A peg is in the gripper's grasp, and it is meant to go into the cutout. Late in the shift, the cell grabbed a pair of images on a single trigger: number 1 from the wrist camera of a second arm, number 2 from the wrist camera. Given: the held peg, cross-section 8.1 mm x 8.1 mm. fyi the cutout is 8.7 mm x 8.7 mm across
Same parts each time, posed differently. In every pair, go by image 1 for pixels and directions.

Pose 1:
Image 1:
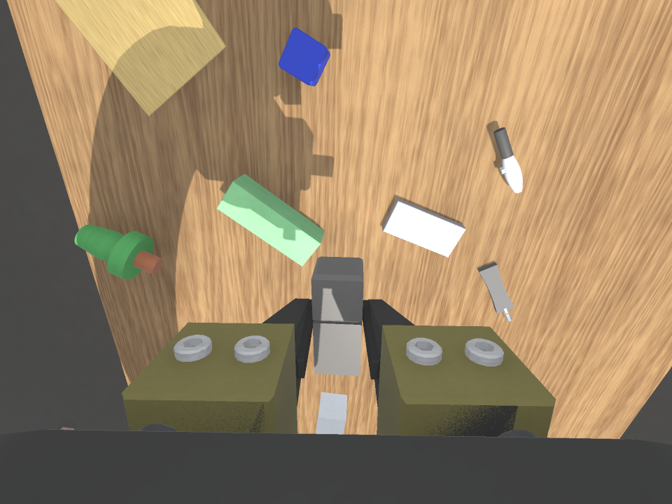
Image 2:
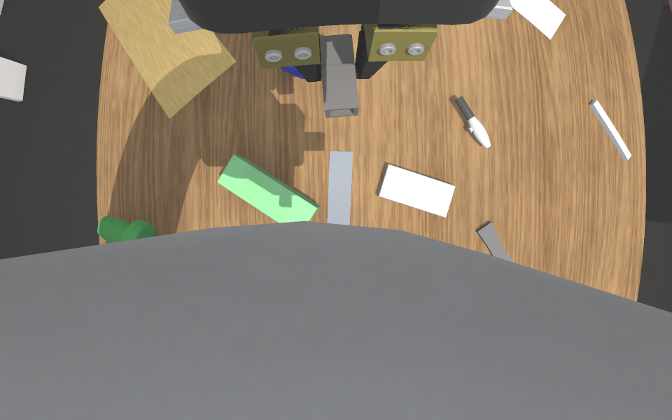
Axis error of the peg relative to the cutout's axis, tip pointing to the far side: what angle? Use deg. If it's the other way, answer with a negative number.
-10

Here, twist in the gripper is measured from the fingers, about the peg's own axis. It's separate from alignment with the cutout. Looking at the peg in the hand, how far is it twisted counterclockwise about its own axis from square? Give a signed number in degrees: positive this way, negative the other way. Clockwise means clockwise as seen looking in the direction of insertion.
0

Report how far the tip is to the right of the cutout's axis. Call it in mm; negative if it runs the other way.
-1.5

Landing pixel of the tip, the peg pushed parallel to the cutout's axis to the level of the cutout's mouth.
(333, 366)

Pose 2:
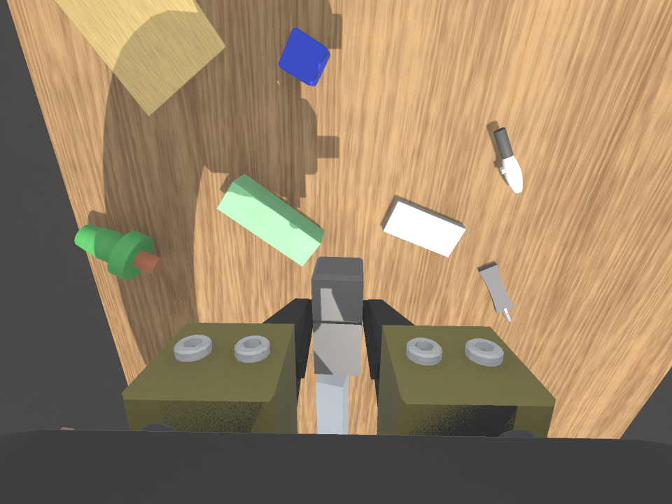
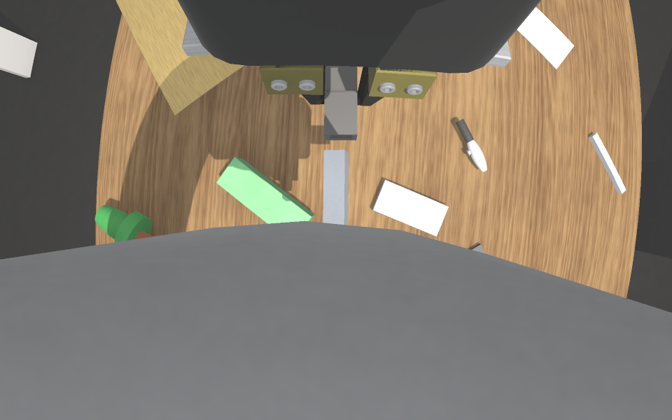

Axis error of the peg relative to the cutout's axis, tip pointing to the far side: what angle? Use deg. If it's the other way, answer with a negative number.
0

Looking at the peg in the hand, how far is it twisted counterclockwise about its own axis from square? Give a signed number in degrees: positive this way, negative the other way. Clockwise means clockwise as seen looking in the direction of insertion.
11

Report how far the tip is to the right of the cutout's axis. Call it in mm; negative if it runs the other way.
-1.6

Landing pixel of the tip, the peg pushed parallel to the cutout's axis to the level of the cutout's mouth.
(332, 359)

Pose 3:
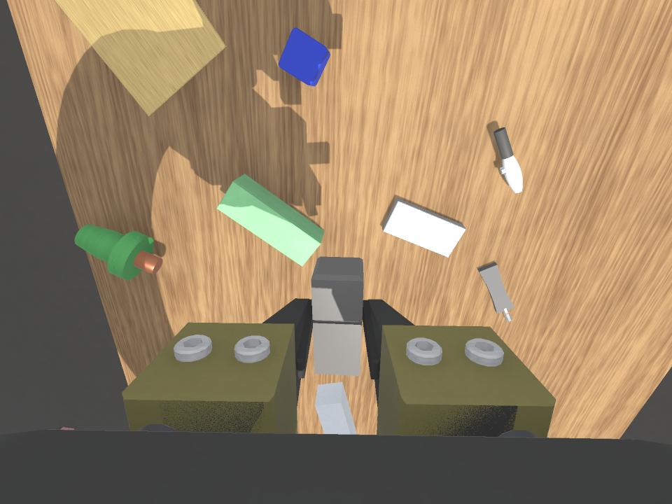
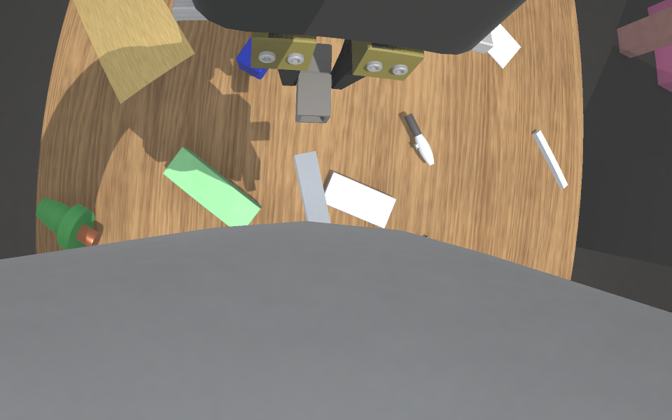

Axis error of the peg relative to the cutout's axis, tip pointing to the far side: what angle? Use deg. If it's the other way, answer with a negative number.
1

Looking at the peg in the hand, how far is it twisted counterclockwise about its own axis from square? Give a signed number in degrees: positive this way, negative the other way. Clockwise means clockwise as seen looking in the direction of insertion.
-11

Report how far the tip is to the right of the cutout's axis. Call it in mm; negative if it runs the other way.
-2.9

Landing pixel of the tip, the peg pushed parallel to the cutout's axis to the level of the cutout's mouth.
(328, 357)

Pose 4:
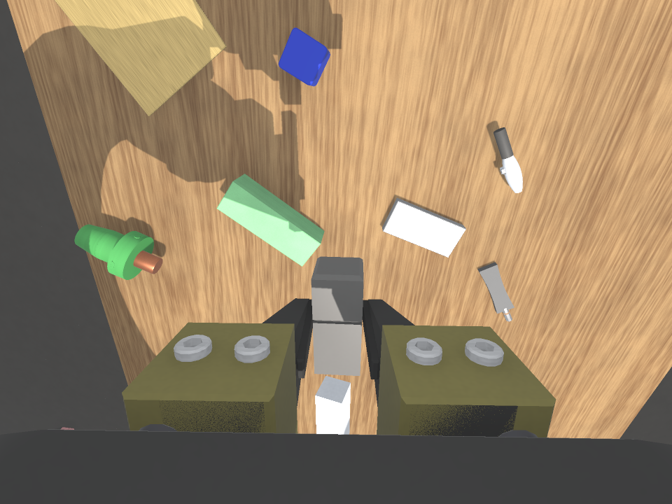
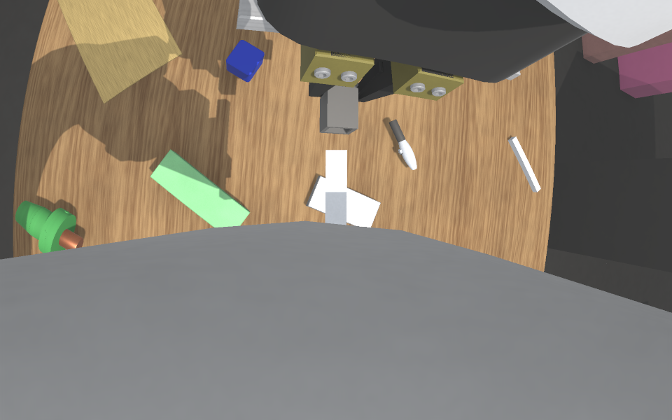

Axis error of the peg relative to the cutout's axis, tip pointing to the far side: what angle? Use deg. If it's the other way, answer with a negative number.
0

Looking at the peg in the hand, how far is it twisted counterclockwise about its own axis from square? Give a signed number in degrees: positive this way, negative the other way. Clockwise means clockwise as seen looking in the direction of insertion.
0

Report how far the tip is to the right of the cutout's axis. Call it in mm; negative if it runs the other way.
-1.5

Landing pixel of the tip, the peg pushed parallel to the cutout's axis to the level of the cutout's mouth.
(333, 365)
